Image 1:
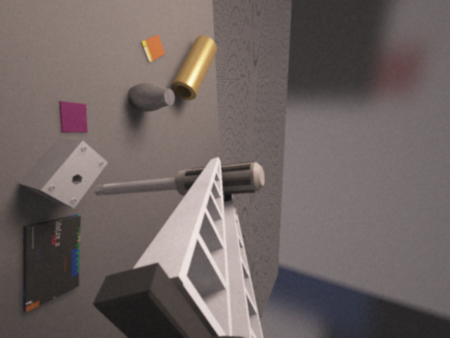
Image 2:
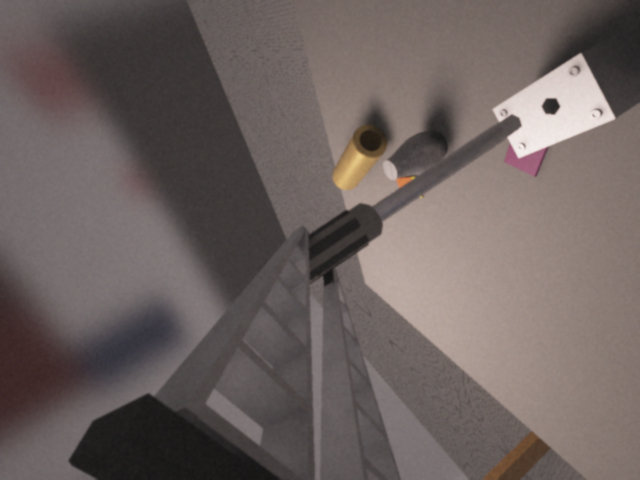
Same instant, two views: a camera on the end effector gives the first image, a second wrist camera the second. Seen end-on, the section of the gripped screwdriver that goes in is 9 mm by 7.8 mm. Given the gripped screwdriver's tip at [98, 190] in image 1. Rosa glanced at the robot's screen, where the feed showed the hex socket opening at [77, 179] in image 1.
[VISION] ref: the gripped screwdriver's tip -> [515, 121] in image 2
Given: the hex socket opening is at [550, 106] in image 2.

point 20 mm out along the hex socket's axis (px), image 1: [91, 182]
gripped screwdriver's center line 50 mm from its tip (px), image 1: [144, 186]
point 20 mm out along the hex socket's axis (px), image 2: [524, 121]
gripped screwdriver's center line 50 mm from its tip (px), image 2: [429, 179]
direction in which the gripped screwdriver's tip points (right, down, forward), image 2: [0.83, -0.55, 0.04]
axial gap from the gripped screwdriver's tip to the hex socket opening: 30.4 mm
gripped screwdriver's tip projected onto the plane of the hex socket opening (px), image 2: [556, 97]
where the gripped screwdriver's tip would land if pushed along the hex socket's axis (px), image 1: [76, 184]
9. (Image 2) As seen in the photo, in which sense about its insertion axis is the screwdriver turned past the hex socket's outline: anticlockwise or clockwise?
clockwise
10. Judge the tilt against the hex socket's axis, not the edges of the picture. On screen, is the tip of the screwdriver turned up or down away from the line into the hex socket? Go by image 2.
up
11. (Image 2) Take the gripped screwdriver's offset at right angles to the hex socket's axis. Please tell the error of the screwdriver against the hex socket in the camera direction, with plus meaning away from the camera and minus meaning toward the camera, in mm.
-4.4 mm
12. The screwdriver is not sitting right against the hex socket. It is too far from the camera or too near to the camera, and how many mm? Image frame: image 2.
Too near to the camera, by 4.4 mm.
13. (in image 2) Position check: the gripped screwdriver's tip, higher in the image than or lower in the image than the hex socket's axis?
higher
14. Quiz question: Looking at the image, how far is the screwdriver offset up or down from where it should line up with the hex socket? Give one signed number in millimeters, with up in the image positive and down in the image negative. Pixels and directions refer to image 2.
+2.3 mm
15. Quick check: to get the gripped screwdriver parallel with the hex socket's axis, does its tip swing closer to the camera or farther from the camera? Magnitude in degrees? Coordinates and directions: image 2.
farther, 13°
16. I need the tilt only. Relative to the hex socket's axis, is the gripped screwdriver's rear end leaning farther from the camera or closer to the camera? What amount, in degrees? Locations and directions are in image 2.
farther, 13°
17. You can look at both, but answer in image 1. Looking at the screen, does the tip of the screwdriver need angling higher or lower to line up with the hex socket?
Higher
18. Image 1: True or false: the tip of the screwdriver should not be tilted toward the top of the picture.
False
